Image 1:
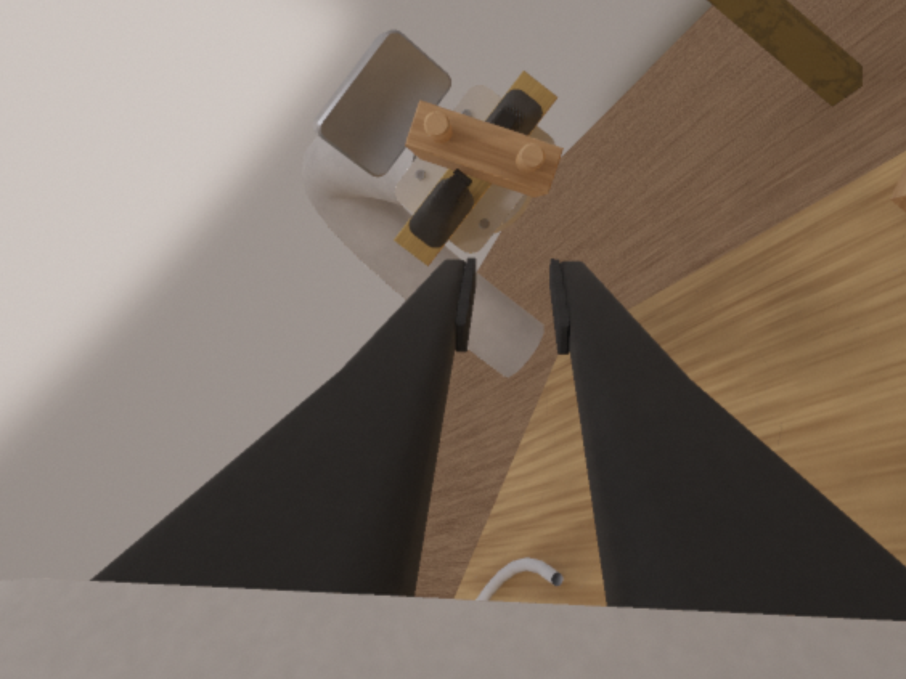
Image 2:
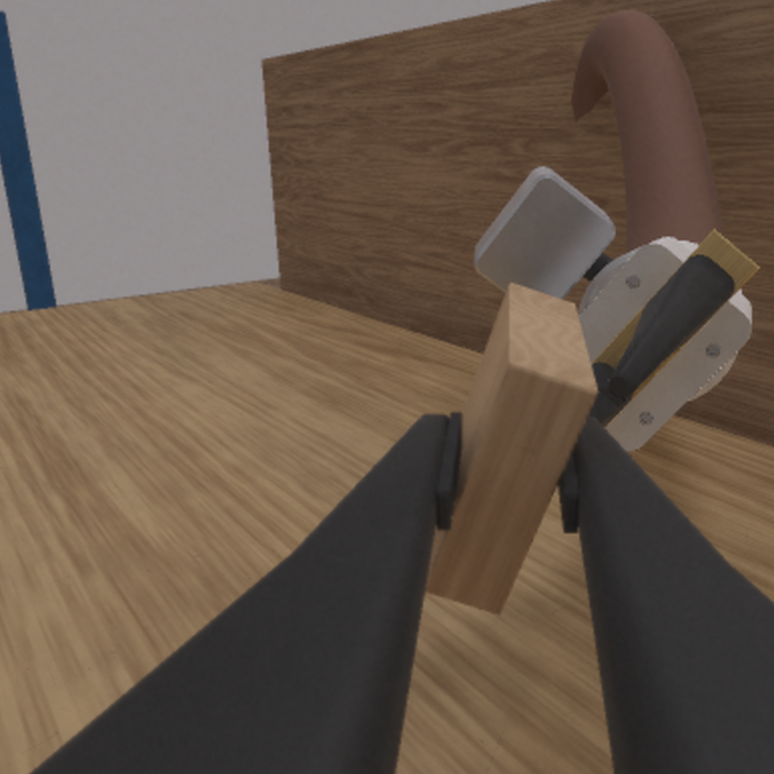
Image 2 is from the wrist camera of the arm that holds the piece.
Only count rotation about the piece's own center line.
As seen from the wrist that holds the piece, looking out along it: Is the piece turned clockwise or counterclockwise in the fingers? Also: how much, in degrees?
19° clockwise

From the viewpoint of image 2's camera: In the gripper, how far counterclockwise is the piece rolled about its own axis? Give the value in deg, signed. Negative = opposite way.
-19

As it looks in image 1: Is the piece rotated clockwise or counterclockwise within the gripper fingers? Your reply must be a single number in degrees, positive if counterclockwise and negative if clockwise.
19

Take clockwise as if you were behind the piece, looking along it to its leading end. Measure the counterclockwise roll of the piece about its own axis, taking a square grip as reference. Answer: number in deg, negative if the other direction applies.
-19

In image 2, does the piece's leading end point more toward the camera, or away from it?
Away
